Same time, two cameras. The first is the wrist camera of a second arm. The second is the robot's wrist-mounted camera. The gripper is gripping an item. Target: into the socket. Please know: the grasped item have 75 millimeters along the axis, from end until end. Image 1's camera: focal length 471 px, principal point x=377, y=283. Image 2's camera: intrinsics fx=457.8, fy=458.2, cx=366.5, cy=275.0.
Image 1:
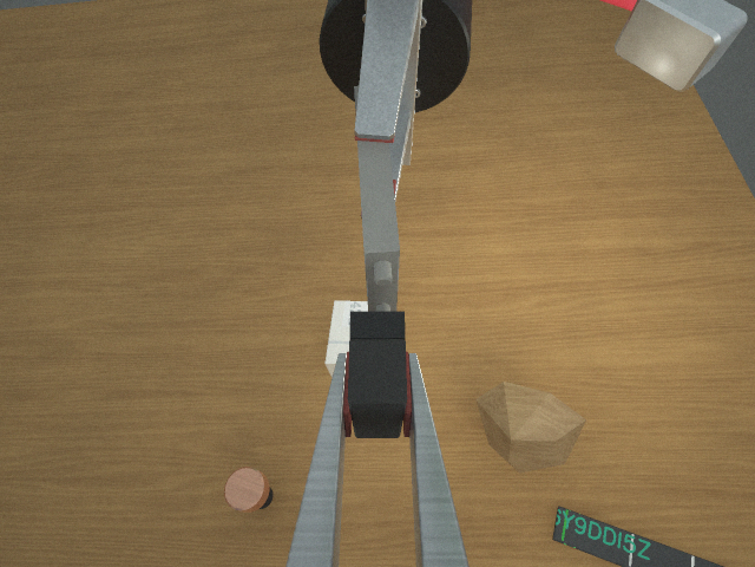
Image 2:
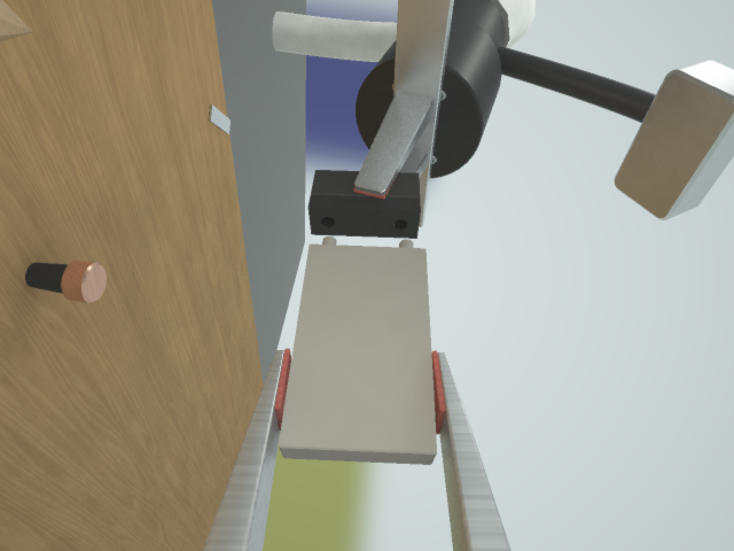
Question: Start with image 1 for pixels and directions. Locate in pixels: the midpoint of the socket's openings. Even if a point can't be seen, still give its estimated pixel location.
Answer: x=377, y=341
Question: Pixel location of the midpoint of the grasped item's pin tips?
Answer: x=383, y=304
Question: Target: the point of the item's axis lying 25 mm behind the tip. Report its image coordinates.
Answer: x=378, y=237
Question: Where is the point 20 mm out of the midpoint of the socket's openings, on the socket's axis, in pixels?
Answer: x=377, y=283
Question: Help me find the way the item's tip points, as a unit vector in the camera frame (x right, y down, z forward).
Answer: [0.06, 0.87, -0.48]
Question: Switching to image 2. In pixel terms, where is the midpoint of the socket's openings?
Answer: x=364, y=223
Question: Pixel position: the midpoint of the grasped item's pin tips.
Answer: x=368, y=241
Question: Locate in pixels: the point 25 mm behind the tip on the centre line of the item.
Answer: x=365, y=297
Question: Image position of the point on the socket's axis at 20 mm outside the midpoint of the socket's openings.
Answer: x=361, y=261
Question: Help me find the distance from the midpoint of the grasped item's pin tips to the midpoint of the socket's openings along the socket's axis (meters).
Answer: 0.0115 m
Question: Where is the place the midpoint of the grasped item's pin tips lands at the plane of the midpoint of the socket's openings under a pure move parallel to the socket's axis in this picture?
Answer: x=369, y=219
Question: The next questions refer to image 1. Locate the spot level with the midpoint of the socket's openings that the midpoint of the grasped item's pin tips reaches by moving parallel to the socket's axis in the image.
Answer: x=384, y=339
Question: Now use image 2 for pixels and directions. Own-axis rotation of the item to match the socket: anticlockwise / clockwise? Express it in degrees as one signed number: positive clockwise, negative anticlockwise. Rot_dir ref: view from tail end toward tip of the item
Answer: -1
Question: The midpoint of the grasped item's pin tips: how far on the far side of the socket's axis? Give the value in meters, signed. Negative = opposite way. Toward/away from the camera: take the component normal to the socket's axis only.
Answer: -0.0021
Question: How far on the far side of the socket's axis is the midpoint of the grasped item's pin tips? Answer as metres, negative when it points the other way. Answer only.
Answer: -0.0021
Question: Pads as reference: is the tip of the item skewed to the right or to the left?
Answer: right
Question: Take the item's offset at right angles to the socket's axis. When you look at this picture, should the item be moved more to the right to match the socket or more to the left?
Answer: left
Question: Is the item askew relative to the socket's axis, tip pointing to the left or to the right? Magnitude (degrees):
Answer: left, 1°
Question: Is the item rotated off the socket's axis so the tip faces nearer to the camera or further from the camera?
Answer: nearer
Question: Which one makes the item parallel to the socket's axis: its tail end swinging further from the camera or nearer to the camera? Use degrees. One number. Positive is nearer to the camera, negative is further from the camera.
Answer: 4
